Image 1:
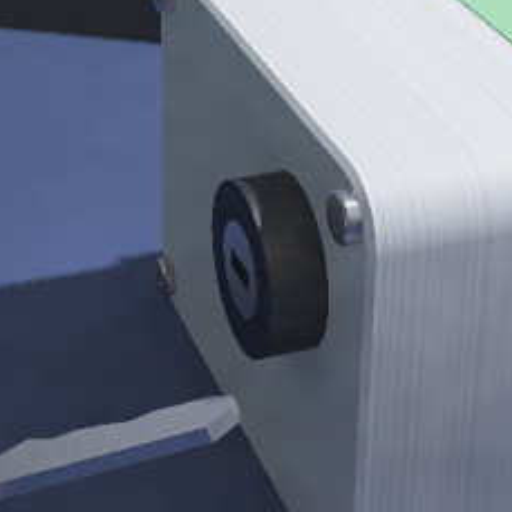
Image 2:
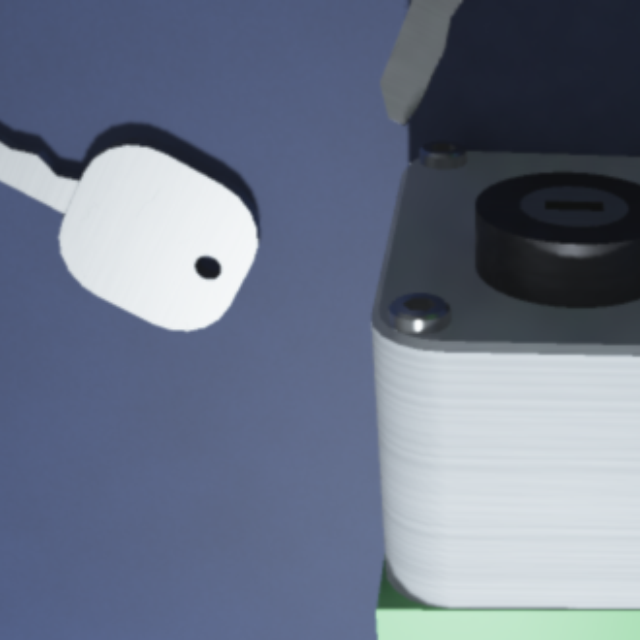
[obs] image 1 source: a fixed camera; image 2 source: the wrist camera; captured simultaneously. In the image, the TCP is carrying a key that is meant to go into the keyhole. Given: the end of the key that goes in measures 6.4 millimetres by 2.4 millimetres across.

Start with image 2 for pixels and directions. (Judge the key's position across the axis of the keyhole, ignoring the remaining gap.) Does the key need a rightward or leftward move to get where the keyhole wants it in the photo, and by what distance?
Rightward, 20.1 mm
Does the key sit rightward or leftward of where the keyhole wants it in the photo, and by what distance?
Leftward, 20.1 mm
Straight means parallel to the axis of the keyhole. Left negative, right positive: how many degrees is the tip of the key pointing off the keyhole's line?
-23°
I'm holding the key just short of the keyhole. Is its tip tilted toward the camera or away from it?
Toward the camera.
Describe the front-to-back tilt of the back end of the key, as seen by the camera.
Leaning away from the camera
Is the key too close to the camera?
No.
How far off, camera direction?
5.4 mm too far from the camera.
